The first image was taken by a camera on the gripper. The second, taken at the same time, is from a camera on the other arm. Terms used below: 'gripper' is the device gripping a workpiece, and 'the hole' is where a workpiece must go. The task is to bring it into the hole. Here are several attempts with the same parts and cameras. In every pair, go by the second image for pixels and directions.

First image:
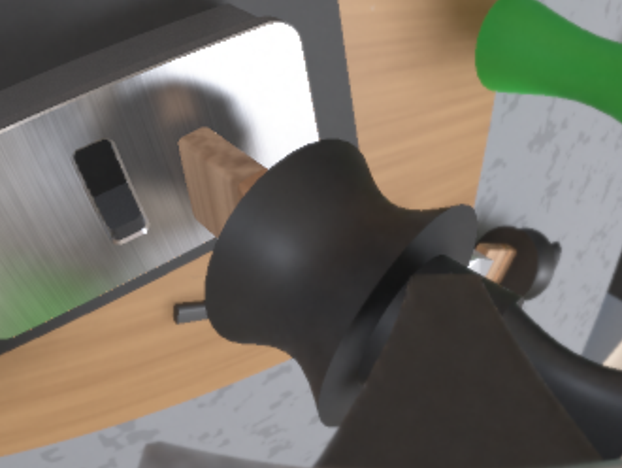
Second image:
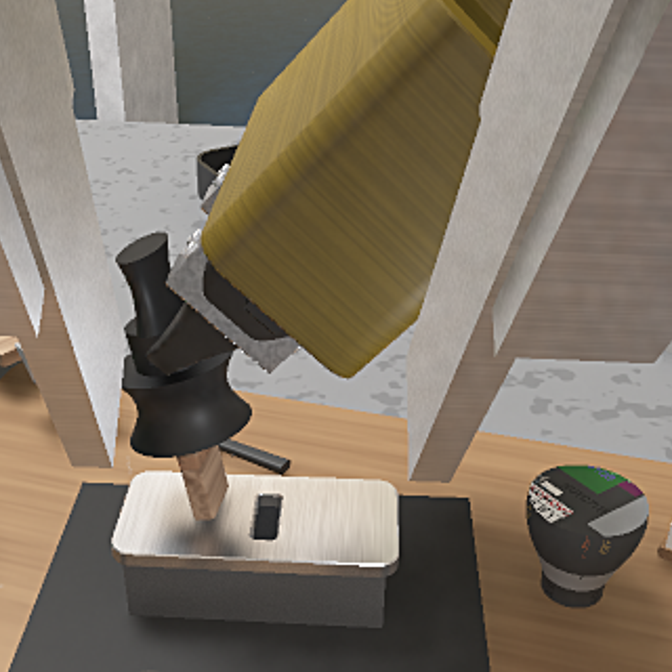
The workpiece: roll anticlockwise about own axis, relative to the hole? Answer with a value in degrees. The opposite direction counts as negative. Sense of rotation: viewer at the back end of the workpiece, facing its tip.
-5

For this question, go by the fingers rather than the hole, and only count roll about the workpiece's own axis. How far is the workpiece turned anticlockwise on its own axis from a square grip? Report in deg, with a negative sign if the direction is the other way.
-6
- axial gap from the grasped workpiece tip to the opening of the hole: 1.8 mm

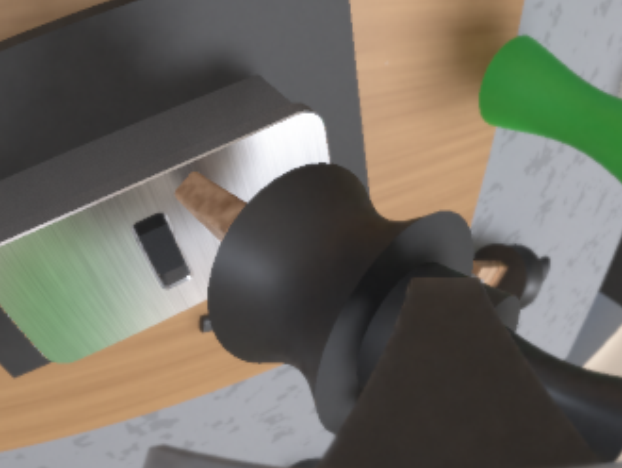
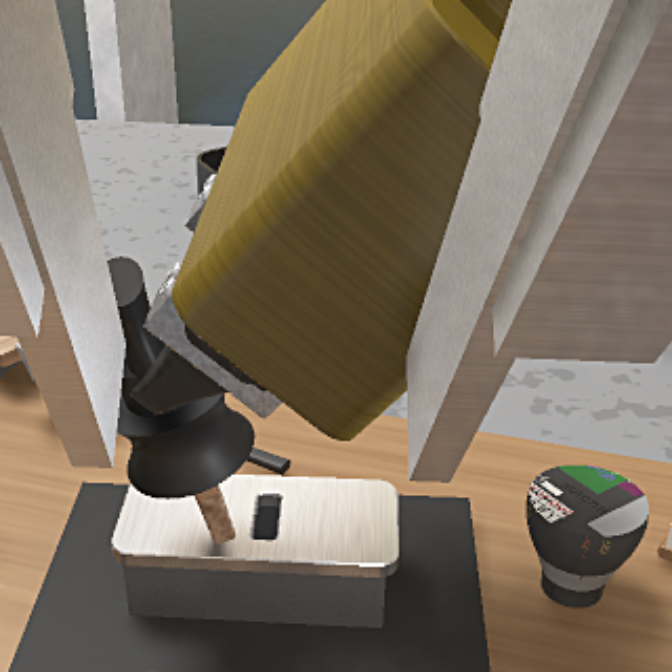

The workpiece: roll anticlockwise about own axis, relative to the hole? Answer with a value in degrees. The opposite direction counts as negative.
18

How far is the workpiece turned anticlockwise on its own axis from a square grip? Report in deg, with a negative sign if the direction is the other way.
18
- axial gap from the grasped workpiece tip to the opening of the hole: 7.0 mm
